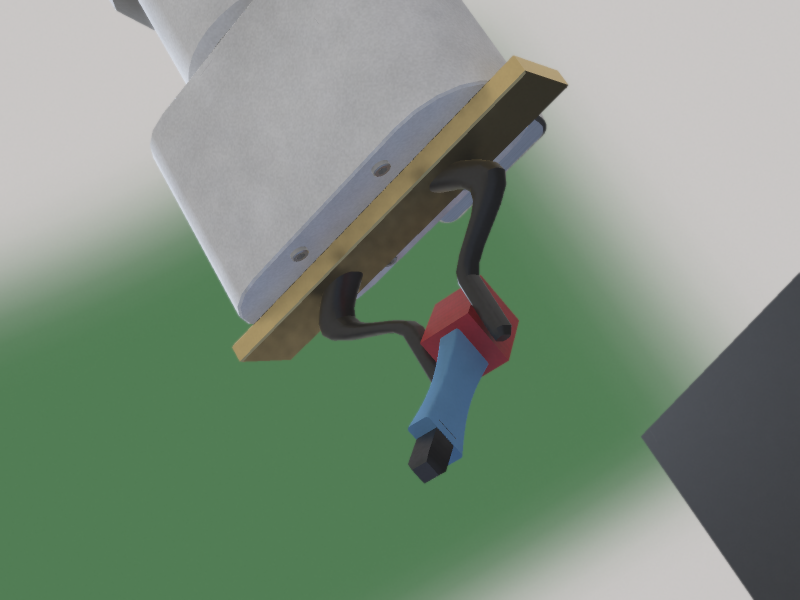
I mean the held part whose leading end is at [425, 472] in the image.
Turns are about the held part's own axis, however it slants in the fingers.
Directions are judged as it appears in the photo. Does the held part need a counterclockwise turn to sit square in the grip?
yes
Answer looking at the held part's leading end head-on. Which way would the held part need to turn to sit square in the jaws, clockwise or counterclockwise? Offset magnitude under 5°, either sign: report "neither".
counterclockwise
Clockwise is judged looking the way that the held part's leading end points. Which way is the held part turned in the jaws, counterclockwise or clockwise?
counterclockwise
